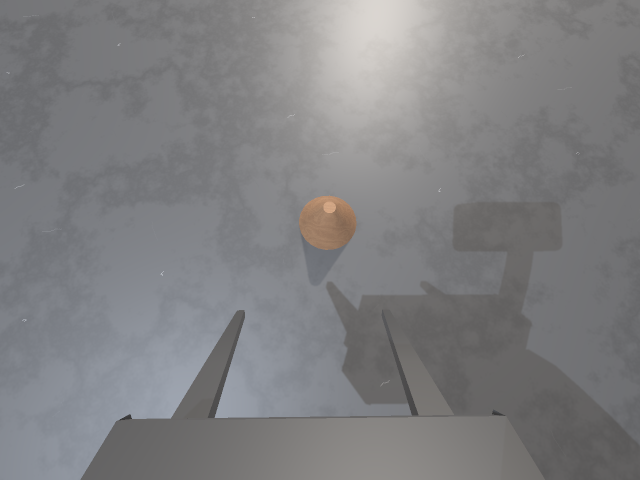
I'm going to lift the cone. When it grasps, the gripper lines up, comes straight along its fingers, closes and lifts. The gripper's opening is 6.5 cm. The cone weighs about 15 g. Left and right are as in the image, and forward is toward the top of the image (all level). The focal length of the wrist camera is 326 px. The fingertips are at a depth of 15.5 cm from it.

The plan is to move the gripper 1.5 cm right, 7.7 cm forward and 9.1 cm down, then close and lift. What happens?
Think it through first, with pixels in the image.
Open fingertips: (292, 223) and (372, 223)
Their height above the table: 1.2 cm
Way in: clear.
The fingers overlap it by 1.1 cm from their tips.
They meet a corner or a slope.
That's too steep for friction to hold.
Answer: It slips out of the fingers as they lift.
